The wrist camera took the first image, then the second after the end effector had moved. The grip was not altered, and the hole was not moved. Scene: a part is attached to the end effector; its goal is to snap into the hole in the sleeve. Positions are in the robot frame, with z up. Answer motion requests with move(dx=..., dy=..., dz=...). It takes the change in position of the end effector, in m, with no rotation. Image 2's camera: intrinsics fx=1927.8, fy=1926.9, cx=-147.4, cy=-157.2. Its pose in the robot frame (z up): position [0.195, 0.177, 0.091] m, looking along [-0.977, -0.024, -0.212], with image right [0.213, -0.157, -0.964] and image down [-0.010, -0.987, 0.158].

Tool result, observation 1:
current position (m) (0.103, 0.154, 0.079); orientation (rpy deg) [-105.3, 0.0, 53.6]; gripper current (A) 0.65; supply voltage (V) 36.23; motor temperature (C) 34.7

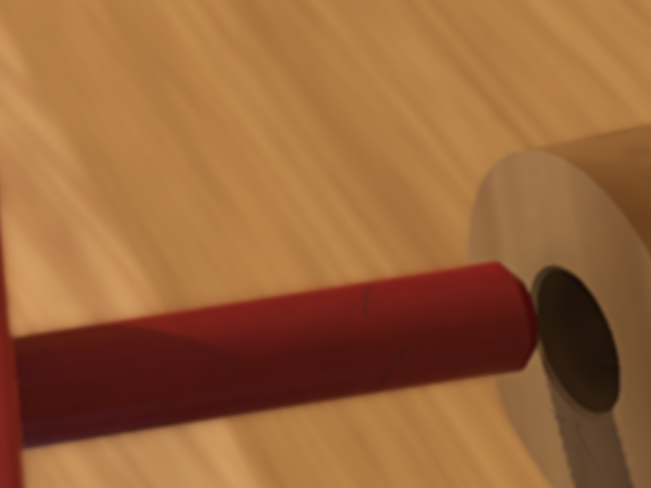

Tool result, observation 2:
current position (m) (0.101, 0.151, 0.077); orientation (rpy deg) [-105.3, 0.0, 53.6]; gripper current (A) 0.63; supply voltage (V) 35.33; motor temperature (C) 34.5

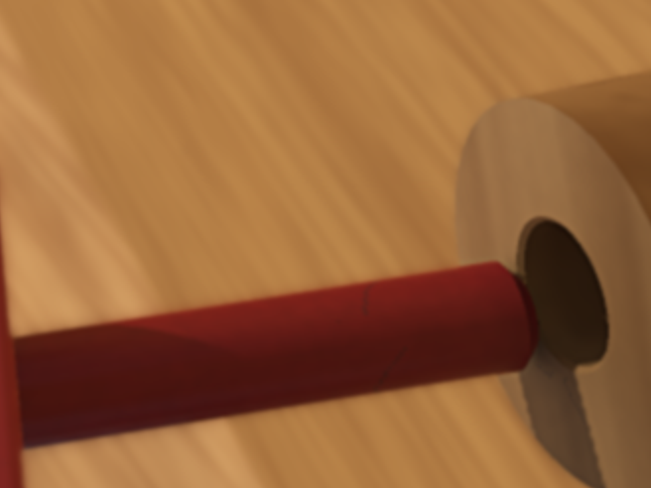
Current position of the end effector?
(0.101, 0.151, 0.077)
